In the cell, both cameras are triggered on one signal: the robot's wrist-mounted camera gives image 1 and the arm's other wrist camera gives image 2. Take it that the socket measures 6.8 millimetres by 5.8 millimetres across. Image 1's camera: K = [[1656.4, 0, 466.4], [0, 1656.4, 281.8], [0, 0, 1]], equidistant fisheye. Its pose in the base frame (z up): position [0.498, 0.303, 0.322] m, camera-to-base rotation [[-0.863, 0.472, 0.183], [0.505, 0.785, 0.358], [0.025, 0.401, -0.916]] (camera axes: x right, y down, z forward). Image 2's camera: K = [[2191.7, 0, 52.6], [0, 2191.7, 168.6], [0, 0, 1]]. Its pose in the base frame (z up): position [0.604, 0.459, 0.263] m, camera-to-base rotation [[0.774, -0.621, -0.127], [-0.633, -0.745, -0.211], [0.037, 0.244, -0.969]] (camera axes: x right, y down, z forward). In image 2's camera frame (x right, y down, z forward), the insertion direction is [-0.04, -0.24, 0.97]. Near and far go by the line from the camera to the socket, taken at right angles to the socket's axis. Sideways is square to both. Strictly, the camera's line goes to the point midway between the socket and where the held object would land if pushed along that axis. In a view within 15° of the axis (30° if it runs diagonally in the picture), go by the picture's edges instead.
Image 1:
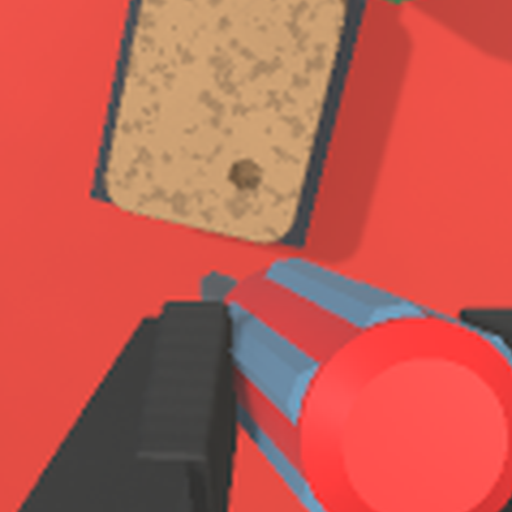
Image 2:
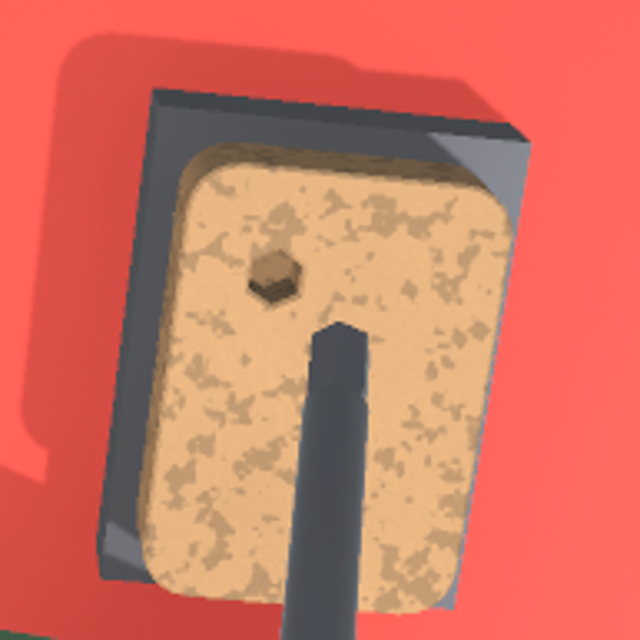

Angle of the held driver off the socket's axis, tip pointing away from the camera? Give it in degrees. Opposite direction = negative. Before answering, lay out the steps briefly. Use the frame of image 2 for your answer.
Tip at (340, 343)
30 mm back along its center line: (323, 561)
If it were straight, that would be at (399, 458)
The difference has a component of 73.8 px away from the camera
At about 10.9 px/mm, that's 73.8 / 10.9 = 6.8 mm
Its back end leans asin(6.8 / 30) = 13° that way, so its tip points toward the camera
Answer: -13
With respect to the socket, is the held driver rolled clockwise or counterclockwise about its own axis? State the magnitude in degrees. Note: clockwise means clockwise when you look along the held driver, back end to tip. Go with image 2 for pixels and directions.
13° counterclockwise
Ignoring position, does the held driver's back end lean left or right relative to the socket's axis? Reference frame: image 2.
left
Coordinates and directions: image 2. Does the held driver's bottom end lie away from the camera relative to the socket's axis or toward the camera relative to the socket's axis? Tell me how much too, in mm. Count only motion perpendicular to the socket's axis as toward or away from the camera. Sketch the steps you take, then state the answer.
Image 2: tip at (340, 343), socket at (275, 278)
Image 1: tip at (214, 287), socket at (245, 176)
Let g be the gap along the axis, d the offset away from image 2's camera, and s the offset to the right in image 2
s ≈ 3.2 mm
In image 2 it looks 8.3 mm out along the axis: 0.32 g + 0.95 d - 0.02 s = 8.3
In image 1 it looks 19.9 mm out along the axis: 0.36 g - 0.76 d + 0.54 s = 19.9
Solving: g = 40.4 mm, d = -4.8 mm
Answer: 4.8 mm toward
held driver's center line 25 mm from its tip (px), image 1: (232, 301)
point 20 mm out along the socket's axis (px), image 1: (234, 213)
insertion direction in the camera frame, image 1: [-0.03, -0.40, 0.92]
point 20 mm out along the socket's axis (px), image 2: (301, 332)
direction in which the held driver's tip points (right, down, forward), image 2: [0.16, -0.56, 0.81]
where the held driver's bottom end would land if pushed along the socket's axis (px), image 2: (283, 230)
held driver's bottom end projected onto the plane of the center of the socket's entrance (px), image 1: (238, 203)
